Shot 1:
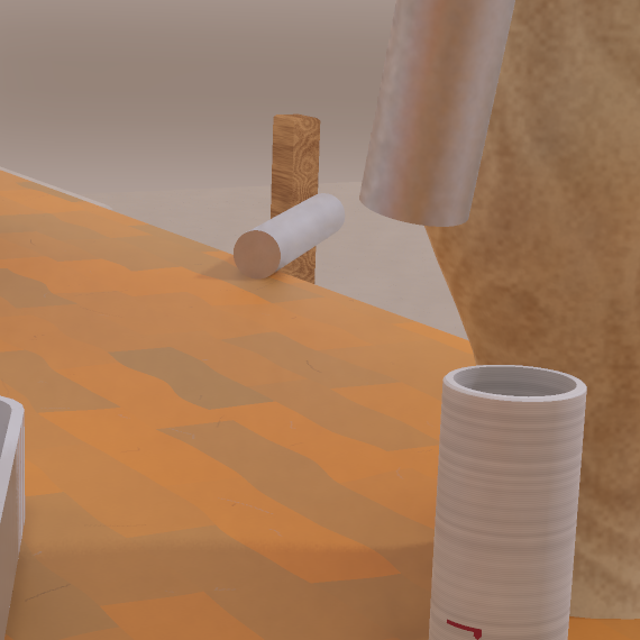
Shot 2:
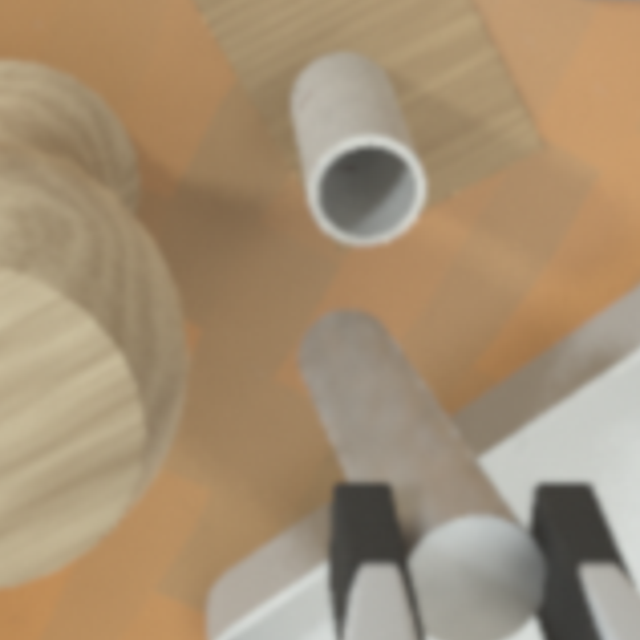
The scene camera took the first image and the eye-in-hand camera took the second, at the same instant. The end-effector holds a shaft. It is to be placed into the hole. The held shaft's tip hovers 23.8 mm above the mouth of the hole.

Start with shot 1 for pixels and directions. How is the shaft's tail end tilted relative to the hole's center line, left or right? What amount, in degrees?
Right, 9°
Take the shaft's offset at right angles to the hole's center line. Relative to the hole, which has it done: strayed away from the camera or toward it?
away
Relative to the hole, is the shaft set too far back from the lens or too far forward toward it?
Too far back from the lens, 15.4 mm.
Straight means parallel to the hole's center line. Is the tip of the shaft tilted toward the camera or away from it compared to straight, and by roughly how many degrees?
Away from the camera, 8°
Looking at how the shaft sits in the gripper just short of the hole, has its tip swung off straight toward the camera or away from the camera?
Its tip has swung 8° away from the camera.
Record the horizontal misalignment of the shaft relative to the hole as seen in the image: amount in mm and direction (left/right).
17.2 mm left
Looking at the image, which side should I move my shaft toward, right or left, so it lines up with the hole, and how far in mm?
Right, 17.2 mm
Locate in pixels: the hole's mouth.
(514, 381)
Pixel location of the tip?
(413, 207)
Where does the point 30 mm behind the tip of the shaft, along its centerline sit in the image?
(451, 20)
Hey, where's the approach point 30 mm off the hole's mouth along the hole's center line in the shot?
(527, 185)
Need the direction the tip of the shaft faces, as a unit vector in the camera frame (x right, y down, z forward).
[-0.16, 0.90, 0.40]
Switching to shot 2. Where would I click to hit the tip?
(346, 356)
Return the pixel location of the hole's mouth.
(367, 192)
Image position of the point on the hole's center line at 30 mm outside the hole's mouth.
(385, 256)
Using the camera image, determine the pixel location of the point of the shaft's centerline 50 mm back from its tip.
(395, 444)
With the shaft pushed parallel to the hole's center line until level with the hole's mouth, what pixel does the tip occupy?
(335, 300)
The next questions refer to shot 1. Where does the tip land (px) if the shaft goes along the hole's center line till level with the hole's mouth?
(406, 352)
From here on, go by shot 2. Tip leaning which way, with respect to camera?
Away from the camera.
